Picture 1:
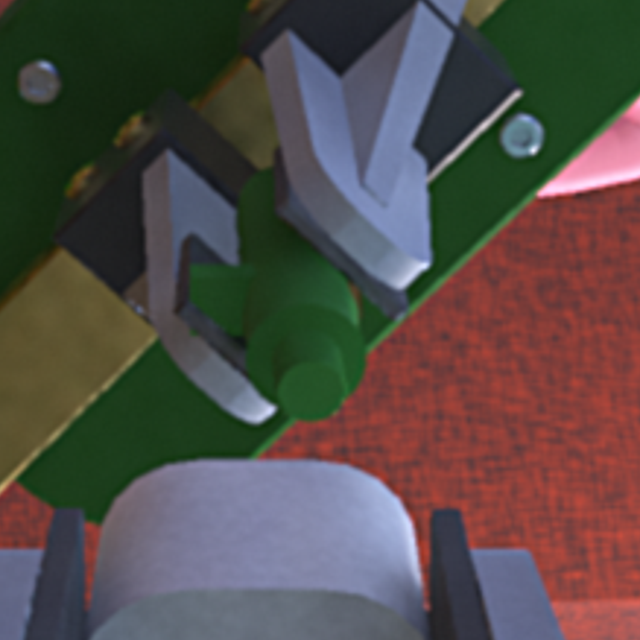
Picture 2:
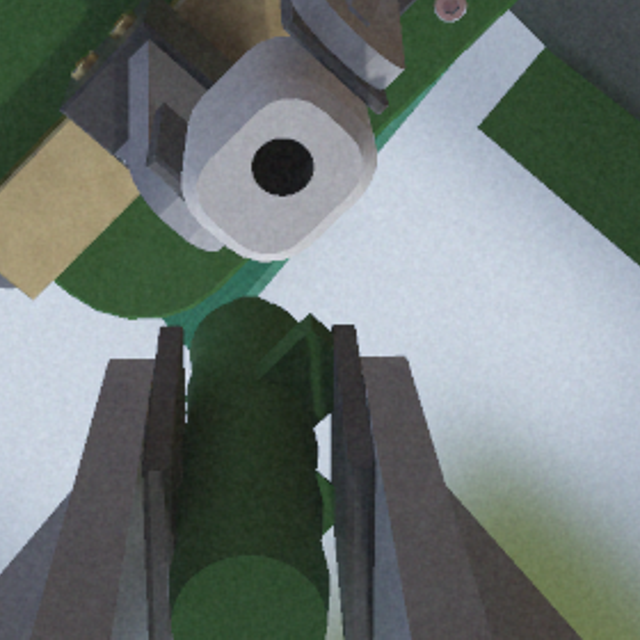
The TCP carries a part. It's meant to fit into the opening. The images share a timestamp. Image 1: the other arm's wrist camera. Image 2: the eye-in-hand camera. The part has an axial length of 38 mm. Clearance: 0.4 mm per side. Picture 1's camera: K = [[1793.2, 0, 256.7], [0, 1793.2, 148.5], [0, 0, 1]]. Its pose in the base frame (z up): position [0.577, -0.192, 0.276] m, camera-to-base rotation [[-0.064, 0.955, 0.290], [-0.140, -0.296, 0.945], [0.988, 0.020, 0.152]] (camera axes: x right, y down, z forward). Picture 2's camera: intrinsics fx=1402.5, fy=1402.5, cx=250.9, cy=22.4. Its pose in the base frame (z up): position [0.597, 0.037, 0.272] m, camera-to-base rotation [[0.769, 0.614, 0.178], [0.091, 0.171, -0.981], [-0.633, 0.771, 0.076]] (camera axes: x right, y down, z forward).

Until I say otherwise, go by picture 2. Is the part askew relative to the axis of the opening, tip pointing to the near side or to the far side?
far side

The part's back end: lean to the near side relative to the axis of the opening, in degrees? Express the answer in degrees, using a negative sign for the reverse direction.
3

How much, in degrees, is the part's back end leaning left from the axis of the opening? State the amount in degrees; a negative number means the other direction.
0

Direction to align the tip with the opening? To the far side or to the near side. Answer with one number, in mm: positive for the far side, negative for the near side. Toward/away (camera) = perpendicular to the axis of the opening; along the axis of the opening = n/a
-4

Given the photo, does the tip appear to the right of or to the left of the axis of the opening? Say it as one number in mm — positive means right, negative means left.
-3

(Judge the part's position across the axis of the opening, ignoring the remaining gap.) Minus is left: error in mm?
-3 mm
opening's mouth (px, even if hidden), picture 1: (240, 558)
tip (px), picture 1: (311, 392)
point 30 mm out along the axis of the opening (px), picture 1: (243, 359)
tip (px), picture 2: (249, 324)
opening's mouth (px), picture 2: (282, 167)
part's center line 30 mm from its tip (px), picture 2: (249, 536)
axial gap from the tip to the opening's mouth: 25 mm
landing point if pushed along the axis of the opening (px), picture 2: (249, 203)
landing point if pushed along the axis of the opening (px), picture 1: (322, 562)
